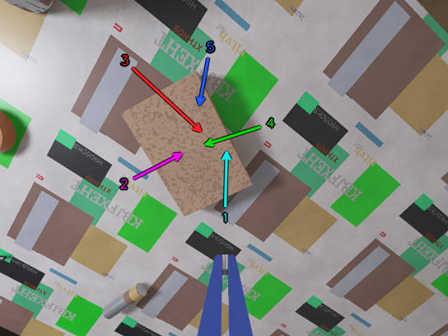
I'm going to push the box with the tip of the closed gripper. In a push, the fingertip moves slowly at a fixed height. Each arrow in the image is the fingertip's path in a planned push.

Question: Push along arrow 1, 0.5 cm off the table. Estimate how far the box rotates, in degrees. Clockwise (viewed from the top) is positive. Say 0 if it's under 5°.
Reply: -23
